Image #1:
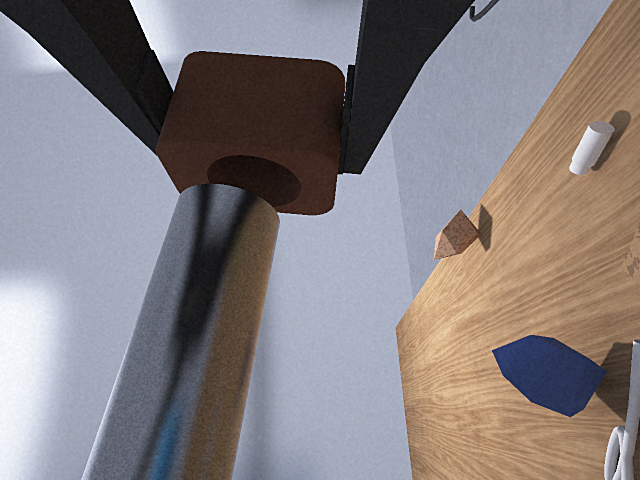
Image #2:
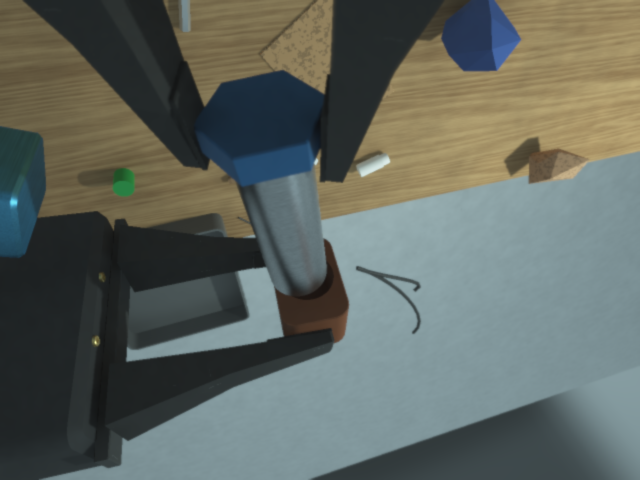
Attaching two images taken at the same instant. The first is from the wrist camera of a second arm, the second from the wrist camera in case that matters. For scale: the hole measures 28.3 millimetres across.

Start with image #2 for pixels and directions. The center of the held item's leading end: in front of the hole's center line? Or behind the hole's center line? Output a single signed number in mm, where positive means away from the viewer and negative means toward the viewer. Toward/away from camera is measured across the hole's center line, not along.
-4.8

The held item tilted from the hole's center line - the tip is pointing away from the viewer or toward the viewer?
Away

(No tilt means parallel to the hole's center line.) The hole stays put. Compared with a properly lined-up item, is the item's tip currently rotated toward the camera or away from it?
The tip is rotated 2° away from the camera.

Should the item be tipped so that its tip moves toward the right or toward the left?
Its tip should move toward the left.

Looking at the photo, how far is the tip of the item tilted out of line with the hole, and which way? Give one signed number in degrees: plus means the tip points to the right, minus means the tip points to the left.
5°
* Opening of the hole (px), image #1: [254, 183]
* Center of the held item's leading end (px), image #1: [231, 209]
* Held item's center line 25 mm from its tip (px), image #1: [209, 292]
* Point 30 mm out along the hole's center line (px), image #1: [237, 278]
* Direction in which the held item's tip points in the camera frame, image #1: [0.12, -0.87, 0.48]
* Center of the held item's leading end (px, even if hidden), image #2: [298, 272]
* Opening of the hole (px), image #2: [306, 276]
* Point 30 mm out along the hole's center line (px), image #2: [305, 242]
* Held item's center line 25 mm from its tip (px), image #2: [292, 244]
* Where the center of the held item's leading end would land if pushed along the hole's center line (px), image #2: [299, 284]
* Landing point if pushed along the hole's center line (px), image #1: [238, 173]

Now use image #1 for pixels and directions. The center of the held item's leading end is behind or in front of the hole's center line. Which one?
In front
